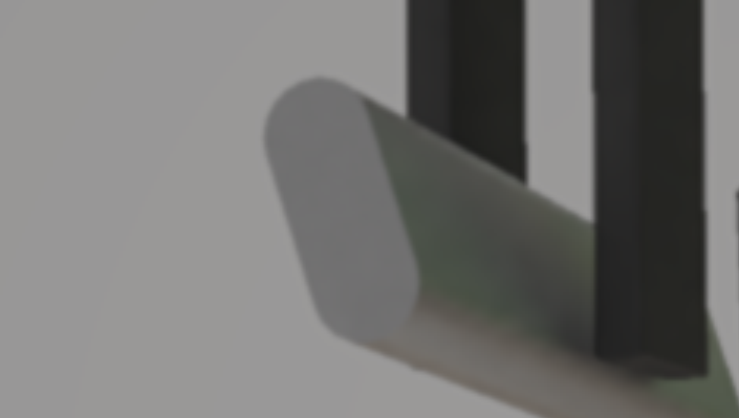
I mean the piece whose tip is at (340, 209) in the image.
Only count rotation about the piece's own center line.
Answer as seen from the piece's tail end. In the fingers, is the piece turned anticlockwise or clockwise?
clockwise
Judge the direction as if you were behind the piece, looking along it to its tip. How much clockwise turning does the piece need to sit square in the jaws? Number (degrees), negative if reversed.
-19
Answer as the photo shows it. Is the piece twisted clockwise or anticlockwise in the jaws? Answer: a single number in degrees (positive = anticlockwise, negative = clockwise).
19
